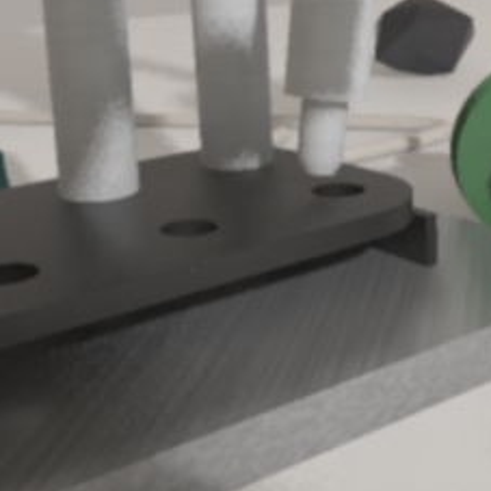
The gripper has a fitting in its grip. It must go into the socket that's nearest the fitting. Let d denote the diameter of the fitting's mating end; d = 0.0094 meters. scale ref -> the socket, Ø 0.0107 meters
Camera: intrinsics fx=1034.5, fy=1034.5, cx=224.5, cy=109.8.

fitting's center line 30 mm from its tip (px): [331, 23]
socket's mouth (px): [338, 189]
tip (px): [319, 172]
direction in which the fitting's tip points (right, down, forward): [-0.07, 0.99, 0.11]
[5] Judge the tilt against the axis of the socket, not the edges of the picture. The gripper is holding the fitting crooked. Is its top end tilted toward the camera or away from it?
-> away
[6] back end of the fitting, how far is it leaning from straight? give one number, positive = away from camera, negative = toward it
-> +5°
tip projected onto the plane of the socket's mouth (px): [319, 190]
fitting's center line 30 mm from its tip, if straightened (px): [313, 24]
